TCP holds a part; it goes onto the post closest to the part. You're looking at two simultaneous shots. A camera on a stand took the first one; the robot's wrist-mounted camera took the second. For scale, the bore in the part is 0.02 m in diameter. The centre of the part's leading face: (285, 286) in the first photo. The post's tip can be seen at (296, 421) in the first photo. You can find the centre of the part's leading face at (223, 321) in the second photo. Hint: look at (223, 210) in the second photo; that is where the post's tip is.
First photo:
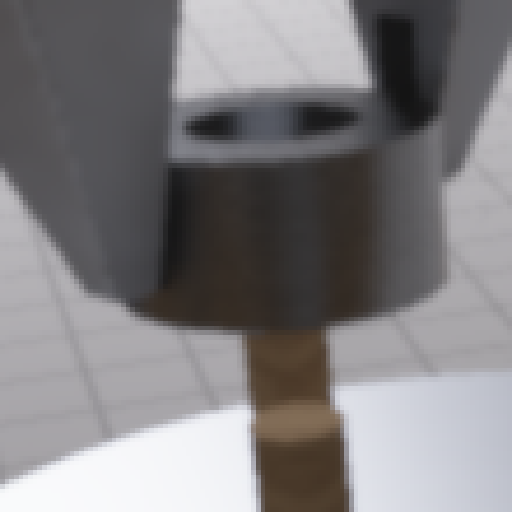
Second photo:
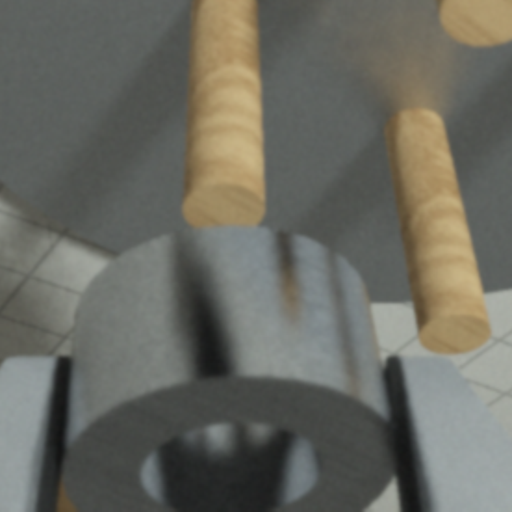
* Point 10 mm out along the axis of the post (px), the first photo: (288, 341)
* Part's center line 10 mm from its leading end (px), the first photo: (278, 200)
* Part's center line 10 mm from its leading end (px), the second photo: (227, 395)
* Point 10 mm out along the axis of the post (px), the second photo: (223, 271)
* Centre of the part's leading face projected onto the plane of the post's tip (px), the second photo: (223, 212)
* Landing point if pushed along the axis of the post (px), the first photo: (299, 422)

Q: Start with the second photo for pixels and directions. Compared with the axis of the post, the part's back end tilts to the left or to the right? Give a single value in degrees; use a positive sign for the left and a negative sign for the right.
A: -3

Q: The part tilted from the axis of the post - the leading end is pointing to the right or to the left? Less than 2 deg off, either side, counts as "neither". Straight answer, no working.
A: Left

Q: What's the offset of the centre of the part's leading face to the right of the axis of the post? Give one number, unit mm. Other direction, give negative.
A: 0

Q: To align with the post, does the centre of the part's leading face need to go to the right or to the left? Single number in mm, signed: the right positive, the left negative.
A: 0

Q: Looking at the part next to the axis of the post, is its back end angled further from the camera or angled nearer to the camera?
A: Nearer

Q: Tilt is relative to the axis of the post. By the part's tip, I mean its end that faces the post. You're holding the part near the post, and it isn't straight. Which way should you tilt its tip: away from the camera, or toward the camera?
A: toward
